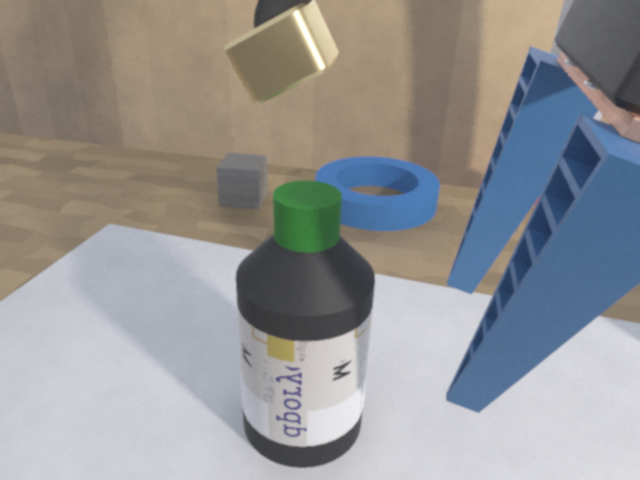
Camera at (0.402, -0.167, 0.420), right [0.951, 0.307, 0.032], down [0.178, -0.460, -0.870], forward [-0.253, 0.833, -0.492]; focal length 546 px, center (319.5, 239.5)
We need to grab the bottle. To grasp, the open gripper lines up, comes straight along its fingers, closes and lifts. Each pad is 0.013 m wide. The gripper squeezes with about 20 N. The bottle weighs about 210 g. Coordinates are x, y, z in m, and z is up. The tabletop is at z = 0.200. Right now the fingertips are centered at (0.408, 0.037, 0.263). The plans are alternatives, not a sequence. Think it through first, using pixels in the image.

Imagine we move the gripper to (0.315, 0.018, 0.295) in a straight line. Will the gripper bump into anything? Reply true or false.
Path of the gripper's tip: (460, 337) to (251, 257)
Height above the table: 0.063 m to 0.095 m
Nothing is in the way.
Answer: false

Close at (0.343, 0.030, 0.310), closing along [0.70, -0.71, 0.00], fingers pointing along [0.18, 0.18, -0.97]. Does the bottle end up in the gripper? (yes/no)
Open fingertips: (284, 192) and (367, 271)
Their height above the table: 0.110 m
Way in: clear.
The fingers overlap it by 0.020 m from their tips.
Width at the pads: 0.027 m
Once gripped, the pads press on it head-on.
Weight: about 210 g
Center of mass: (304, 338)
The pads can hold that.
Answer: yes

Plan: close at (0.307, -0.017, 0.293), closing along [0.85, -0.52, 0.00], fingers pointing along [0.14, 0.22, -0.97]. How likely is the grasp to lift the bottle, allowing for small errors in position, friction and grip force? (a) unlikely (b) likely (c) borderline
Open fingertips: (150, 262) and (251, 356)
Their height above the table: 0.093 m
Way in: clear.
Between the pads: nothing. They close 0.027 m to the side of it.
Answer: a

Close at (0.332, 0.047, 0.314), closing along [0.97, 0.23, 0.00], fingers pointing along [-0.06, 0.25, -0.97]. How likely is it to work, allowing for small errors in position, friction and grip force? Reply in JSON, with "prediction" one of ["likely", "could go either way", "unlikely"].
Open fingertips: (225, 194) and (393, 205)
Their height above the table: 0.114 m
Way in: clear.
The fingers overlap it by 0.016 m from their tips.
They meet a corner or a slope.
That's too steep for friction to hold.
Answer: {"prediction": "unlikely"}

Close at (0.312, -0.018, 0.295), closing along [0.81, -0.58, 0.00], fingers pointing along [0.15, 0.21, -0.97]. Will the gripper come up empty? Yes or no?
Open fingertips: (163, 260) and (255, 361)
Their height above the table: 0.095 m
Way in: clear.
Between the pads: nothing. They close 0.027 m to the side of it.
Answer: Yes

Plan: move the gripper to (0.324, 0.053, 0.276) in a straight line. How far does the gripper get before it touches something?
Path of the gripper's tip: (460, 337) to (296, 261)
Height above the table: 0.063 m to 0.076 m
After 0.045 m, a finger hits the bottle at (345, 343).
Answer: About 0.045 m
